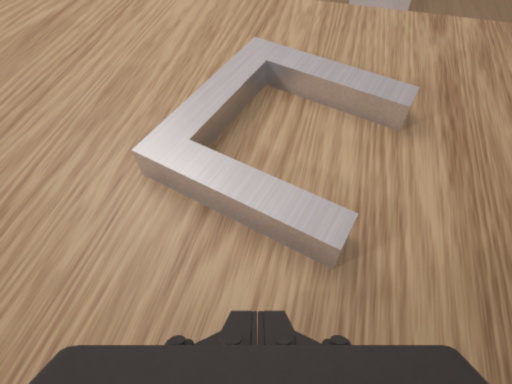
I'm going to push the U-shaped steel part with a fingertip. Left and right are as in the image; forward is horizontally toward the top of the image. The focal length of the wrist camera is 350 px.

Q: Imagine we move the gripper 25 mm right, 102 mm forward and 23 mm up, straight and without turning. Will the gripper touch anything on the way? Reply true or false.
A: true

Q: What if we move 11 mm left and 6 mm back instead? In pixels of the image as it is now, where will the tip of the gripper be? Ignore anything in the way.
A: [225, 355]

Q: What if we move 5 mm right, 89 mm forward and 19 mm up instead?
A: [267, 117]
